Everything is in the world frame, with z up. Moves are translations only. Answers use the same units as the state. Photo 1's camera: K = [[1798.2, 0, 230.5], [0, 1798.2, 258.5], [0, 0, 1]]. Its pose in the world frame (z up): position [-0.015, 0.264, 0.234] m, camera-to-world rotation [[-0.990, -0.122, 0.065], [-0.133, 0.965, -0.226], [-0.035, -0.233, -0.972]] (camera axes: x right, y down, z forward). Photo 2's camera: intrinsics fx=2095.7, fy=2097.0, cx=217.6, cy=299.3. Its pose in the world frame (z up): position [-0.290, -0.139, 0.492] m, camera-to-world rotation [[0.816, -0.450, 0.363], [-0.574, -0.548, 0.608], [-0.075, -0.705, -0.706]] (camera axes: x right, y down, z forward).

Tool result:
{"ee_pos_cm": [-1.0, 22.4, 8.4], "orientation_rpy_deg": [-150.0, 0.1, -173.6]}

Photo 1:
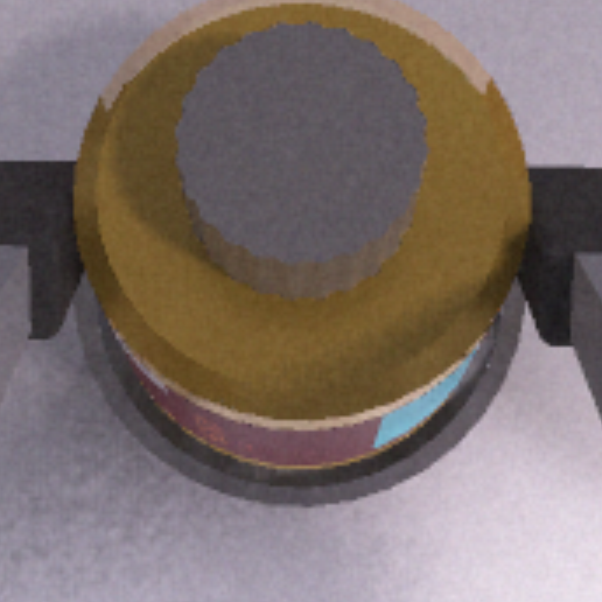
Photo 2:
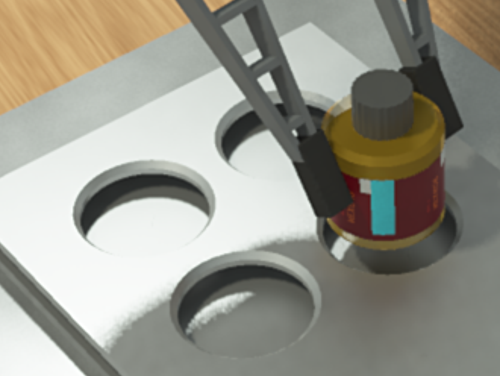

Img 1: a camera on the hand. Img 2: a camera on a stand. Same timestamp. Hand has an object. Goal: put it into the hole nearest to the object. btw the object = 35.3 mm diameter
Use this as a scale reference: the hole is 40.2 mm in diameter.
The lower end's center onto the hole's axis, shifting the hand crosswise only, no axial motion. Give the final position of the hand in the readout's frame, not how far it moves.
[-1.0, 22.3, 8.4]
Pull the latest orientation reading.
[-150.0, 0.1, -173.6]
